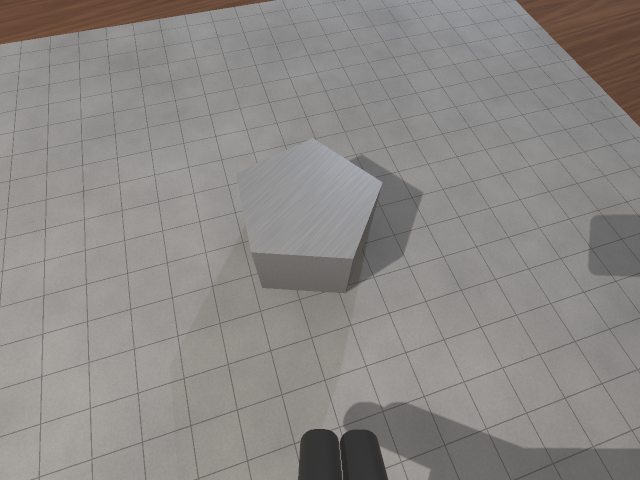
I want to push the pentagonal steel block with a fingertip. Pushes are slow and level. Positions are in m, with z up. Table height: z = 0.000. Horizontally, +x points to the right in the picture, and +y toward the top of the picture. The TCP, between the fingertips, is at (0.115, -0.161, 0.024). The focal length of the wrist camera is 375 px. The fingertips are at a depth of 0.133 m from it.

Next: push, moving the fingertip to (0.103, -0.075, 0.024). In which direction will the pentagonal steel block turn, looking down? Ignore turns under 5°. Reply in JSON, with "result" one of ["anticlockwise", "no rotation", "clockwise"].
{"result": "no rotation"}
